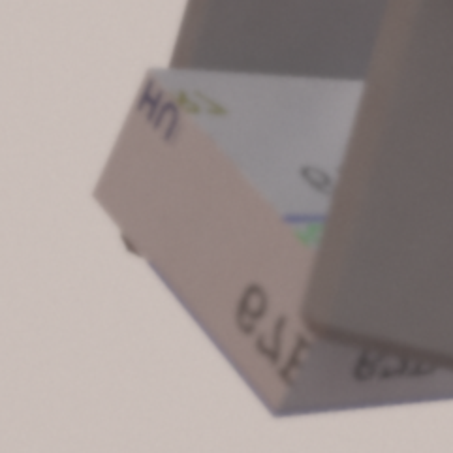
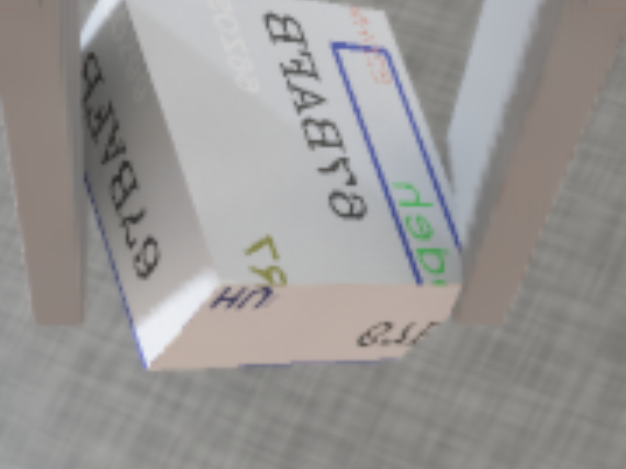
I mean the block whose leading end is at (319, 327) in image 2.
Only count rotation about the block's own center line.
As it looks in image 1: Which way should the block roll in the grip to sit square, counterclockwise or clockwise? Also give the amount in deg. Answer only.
28.0° counterclockwise
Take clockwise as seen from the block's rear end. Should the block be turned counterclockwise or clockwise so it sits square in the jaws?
Clockwise
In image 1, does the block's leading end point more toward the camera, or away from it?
Toward
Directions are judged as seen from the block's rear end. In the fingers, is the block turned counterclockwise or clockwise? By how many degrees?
28.0° counterclockwise
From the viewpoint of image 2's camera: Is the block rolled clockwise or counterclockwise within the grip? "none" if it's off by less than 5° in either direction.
Clockwise
